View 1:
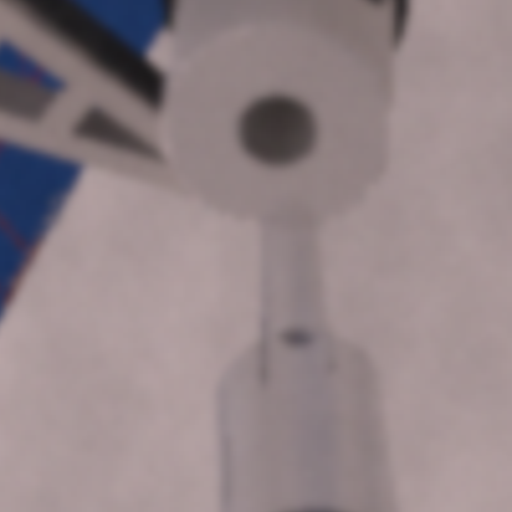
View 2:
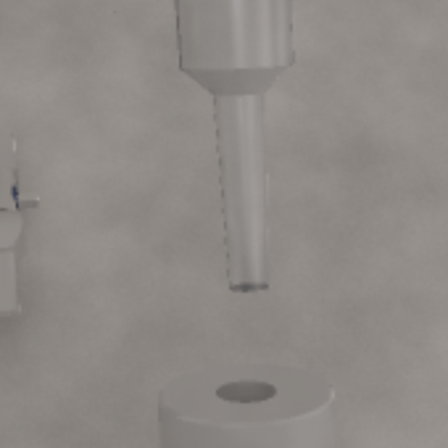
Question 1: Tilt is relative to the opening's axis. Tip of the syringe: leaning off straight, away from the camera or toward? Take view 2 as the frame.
Toward
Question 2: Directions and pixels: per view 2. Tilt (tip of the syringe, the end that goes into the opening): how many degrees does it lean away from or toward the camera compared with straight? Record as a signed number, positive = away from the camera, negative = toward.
-3°
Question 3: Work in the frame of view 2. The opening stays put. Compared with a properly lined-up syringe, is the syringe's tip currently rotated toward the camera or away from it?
The tip is rotated 3° toward the camera.
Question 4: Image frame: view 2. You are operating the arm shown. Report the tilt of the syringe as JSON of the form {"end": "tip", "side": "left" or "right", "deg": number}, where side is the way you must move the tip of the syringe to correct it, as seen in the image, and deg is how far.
{"end": "tip", "side": "left", "deg": 2}
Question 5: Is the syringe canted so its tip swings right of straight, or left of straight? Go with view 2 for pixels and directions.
Right
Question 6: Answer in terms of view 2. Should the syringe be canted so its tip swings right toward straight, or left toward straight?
Left
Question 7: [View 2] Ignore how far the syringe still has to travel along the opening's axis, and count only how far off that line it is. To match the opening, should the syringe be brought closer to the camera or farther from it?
Closer
